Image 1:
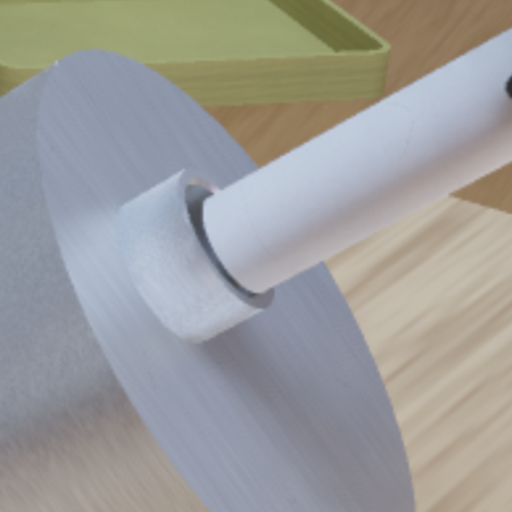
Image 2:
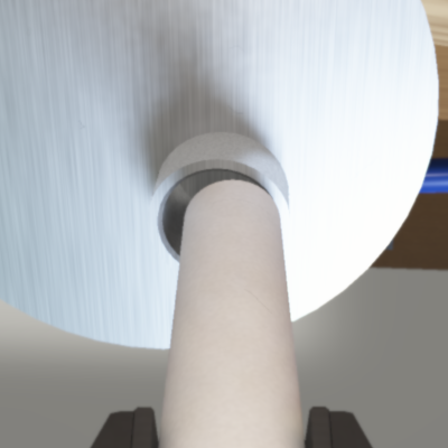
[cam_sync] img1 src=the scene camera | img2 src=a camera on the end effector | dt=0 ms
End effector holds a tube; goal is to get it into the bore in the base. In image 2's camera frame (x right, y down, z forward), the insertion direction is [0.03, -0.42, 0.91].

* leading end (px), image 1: [236, 244]
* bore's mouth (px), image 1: [226, 237]
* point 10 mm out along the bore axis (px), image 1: [275, 210]
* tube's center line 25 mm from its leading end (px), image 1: [361, 176]
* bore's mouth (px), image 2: [218, 224]
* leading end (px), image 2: [232, 223]
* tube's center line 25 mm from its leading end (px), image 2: [232, 297]
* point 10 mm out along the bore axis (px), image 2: [215, 251]
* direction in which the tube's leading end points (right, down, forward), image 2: [-0.02, -0.42, 0.91]
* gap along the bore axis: 0.0018 m
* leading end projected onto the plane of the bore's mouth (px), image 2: [233, 219]
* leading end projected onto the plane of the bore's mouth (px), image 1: [227, 249]

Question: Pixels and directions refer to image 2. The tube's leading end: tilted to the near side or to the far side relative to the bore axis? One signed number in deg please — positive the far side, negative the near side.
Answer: 0

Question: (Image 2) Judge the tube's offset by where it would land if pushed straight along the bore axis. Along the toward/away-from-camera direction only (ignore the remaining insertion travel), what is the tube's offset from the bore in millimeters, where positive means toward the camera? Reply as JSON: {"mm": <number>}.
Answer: {"mm": 1.4}

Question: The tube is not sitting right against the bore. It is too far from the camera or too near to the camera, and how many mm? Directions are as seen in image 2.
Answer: Too near to the camera, by 1.4 mm.

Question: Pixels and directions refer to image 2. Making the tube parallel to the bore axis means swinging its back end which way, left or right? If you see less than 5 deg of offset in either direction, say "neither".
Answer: neither

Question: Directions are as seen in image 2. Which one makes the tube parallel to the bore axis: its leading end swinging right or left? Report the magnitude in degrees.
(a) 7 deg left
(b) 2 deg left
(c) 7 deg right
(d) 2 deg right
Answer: d
